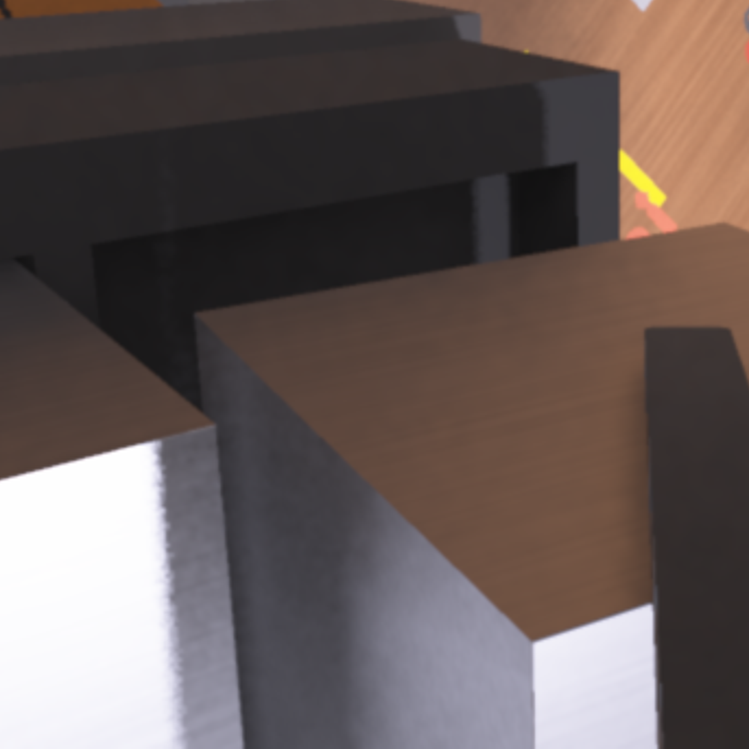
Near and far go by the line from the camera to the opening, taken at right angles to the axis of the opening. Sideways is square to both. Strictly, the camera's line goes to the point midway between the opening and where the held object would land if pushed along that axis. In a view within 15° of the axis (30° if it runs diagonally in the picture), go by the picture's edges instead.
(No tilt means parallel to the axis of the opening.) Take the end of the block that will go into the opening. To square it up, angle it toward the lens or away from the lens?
Toward the lens

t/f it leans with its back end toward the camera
true

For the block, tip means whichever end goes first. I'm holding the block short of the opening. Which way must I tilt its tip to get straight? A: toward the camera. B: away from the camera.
A

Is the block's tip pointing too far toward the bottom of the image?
No

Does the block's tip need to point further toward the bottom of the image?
Yes

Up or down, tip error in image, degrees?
Up 4°
